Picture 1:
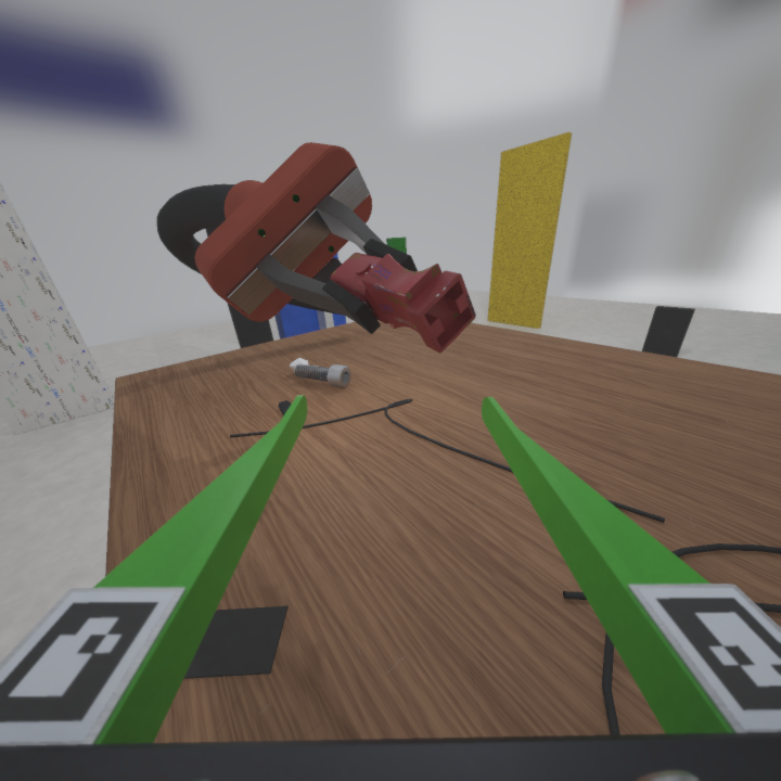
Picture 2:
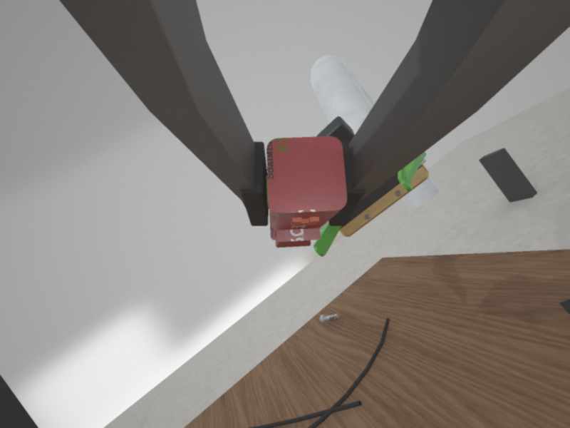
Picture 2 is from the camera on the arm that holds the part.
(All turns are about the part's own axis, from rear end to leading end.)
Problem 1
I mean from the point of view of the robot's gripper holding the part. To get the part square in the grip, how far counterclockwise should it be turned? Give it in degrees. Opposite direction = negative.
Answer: -3
